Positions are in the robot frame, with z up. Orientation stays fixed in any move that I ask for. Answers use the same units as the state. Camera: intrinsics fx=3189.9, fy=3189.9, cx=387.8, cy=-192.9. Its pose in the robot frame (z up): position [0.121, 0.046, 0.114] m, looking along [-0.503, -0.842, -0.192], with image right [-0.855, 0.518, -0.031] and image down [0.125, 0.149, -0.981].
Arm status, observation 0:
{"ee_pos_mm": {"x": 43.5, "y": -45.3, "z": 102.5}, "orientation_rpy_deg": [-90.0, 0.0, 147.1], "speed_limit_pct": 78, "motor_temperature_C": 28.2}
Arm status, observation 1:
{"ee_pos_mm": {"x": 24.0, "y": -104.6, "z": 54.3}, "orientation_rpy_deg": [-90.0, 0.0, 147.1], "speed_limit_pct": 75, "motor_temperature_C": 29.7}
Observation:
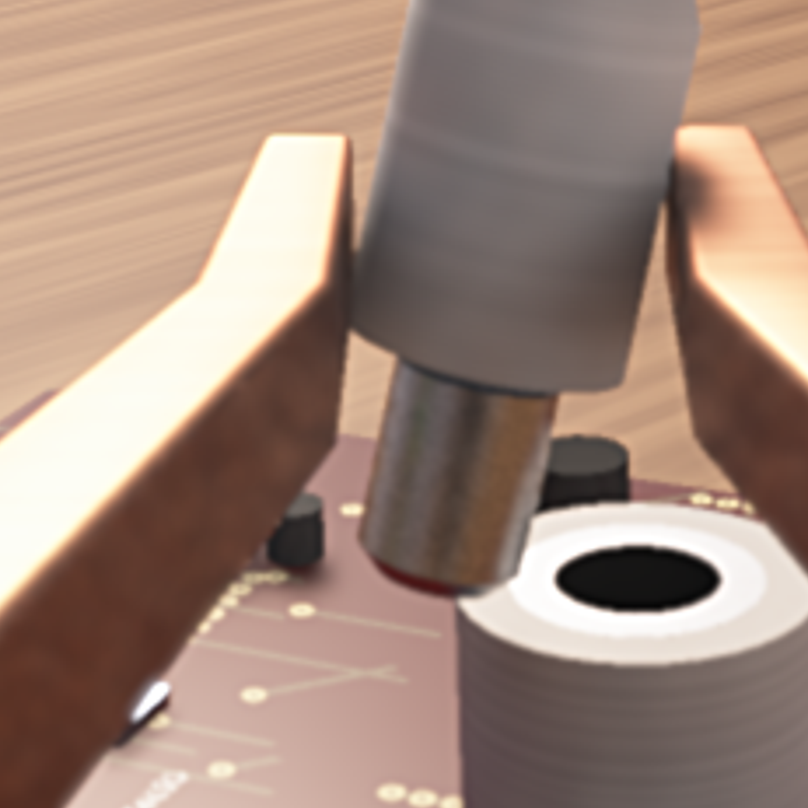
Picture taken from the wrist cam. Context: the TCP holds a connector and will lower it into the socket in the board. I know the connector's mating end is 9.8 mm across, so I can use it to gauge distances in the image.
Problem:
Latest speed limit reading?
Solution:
75%
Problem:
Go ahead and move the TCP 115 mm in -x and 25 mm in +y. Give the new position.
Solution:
{"x": -91.0, "y": -79.6, "z": 54.3}
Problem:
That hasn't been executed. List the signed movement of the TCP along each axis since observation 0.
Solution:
{"x": -19.5, "y": -59.3, "z": -48.2}
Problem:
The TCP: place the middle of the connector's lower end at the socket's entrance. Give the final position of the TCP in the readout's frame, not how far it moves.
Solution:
{"x": 9.9, "y": -104.2, "z": 50.6}
